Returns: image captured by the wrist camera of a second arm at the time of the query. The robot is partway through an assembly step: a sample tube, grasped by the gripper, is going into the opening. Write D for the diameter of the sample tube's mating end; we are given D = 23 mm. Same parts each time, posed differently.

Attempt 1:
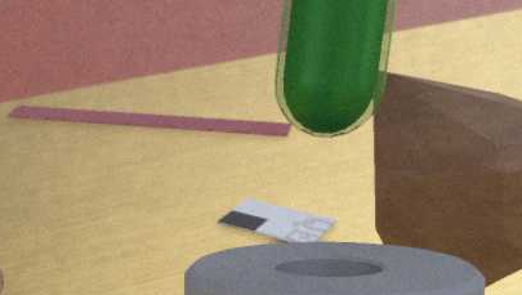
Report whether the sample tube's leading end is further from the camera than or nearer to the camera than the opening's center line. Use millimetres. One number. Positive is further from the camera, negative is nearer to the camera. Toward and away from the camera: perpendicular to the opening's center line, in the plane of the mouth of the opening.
-0.6
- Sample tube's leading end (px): (322, 136)
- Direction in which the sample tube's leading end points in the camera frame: [-0.06, 0.97, 0.25]

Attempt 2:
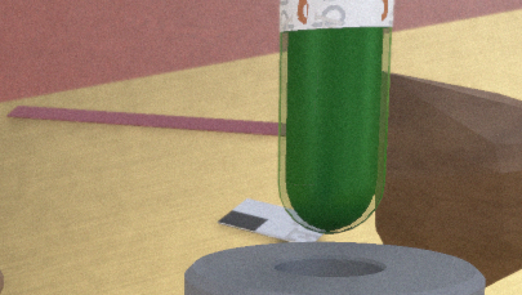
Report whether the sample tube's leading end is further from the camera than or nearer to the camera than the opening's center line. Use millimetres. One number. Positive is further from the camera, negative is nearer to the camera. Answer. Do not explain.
0.0
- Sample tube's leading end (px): (329, 232)
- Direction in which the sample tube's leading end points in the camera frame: [0.04, 0.97, 0.24]

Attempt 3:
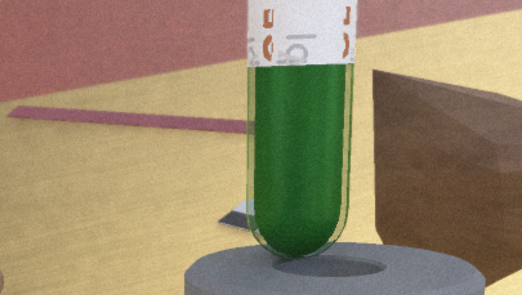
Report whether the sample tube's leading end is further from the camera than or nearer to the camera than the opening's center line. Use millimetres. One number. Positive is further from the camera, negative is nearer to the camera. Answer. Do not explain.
5.7
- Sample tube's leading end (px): (295, 258)
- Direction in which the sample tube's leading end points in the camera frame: [0.03, 0.97, 0.24]

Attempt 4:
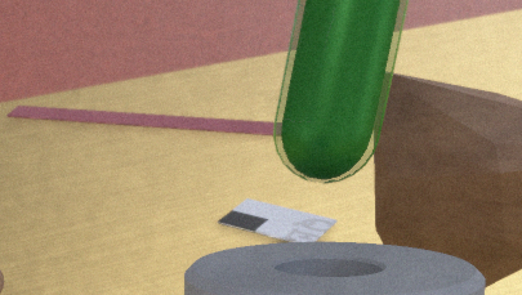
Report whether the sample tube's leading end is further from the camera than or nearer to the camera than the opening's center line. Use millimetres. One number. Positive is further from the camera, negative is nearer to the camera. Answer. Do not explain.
2.0
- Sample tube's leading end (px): (315, 182)
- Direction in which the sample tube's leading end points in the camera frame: [-0.16, 0.97, 0.16]

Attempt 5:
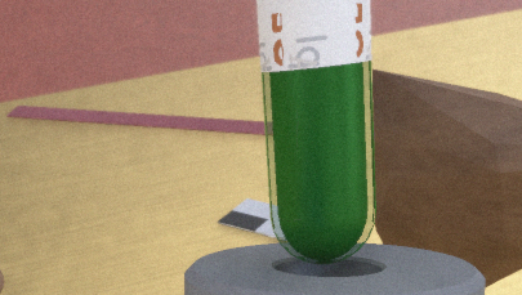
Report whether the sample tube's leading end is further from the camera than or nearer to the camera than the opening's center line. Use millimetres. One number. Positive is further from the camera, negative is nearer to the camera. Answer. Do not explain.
1.8
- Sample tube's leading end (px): (324, 262)
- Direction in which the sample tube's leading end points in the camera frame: [0.11, 0.96, 0.25]

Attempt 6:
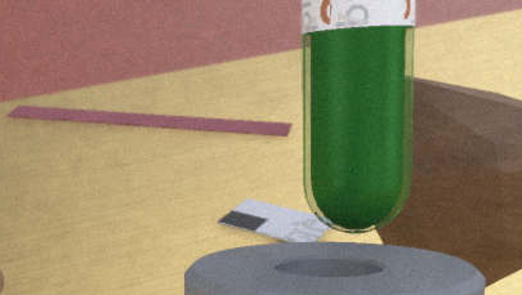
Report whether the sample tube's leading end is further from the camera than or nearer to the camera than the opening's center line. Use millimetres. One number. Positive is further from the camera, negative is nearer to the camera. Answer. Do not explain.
2.0
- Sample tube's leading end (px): (355, 232)
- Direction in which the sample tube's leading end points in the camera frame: [0.05, 0.98, 0.21]

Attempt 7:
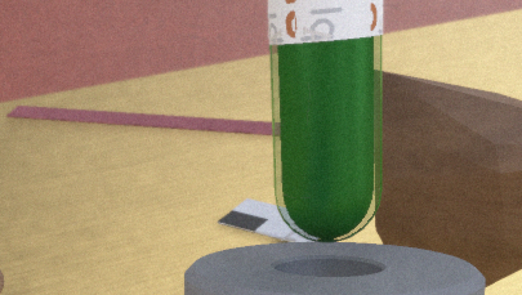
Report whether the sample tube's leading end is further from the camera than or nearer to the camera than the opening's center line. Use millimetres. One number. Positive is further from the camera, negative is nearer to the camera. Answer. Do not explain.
-0.1
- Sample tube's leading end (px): (328, 240)
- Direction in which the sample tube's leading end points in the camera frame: [0.09, 0.95, 0.28]

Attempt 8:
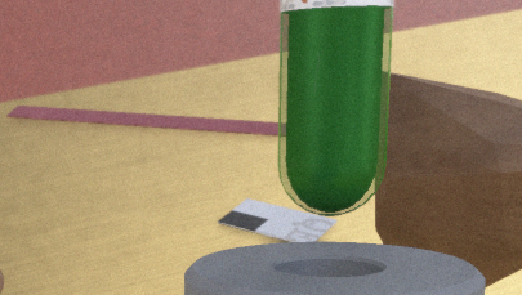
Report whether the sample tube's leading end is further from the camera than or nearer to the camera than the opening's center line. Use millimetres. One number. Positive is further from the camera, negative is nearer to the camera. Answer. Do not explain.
0.0
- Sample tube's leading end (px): (329, 214)
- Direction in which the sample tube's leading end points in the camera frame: [0.03, 0.97, 0.24]
